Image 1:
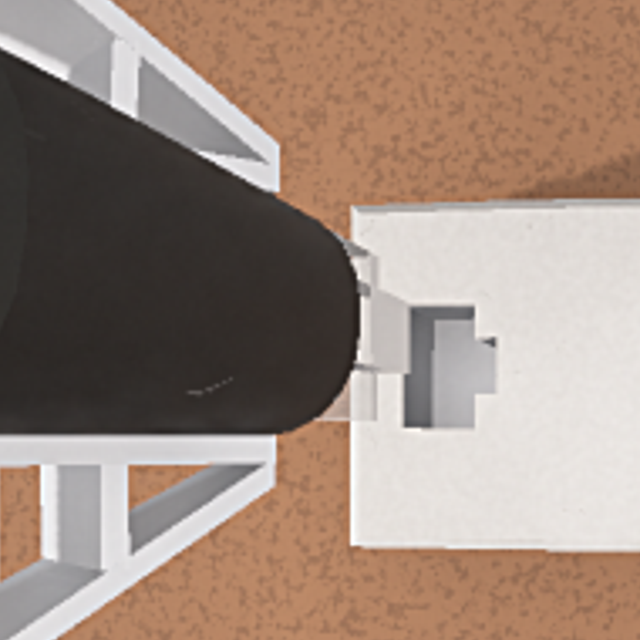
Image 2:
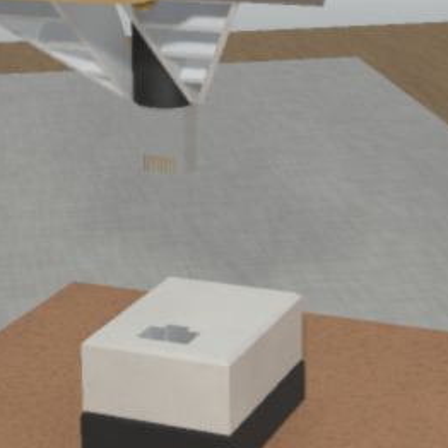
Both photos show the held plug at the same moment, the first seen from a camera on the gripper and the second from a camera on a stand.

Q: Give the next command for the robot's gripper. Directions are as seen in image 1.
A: It's lined up and straight, so slide it straight in.
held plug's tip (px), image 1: (333, 339)
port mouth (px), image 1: (438, 366)
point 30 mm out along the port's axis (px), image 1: (359, 343)
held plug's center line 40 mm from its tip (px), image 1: (69, 270)
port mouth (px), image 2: (168, 335)
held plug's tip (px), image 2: (166, 170)
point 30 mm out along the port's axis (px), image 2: (165, 201)
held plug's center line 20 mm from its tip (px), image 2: (164, 78)
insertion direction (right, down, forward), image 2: [0.02, 0.99, 0.15]
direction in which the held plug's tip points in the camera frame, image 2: [0.01, 0.99, 0.15]
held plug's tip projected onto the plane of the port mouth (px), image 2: (169, 335)
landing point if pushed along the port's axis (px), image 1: (438, 368)
